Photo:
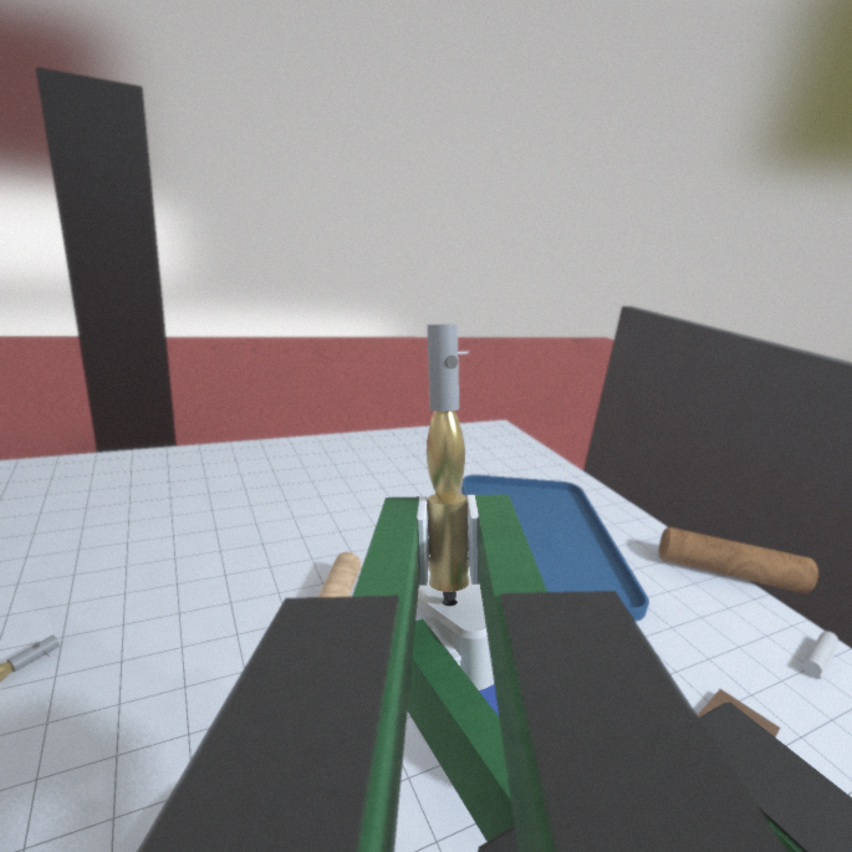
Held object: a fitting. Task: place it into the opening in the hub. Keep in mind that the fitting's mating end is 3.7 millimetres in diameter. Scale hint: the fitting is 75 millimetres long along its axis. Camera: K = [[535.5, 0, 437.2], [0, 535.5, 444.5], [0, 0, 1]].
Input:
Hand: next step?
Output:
It's lined up and straight, so slide it straight in.

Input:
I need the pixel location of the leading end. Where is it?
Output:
(449, 597)

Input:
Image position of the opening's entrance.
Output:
(449, 602)

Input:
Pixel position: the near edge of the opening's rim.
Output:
(449, 605)

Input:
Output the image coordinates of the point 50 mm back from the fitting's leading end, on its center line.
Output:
(444, 421)

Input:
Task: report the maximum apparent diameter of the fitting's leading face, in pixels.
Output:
13 px

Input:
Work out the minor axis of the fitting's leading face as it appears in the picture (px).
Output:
6 px

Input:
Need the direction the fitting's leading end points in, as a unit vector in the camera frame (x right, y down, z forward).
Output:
[0.03, 0.98, 0.22]

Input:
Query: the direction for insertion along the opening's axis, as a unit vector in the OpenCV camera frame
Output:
[0.03, 0.98, 0.21]

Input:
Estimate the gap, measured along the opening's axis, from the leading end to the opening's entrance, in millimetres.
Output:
1 mm

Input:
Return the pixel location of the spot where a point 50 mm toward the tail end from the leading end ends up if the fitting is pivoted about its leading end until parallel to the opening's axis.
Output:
(445, 421)

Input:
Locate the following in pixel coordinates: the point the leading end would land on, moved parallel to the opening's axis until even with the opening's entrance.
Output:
(449, 602)
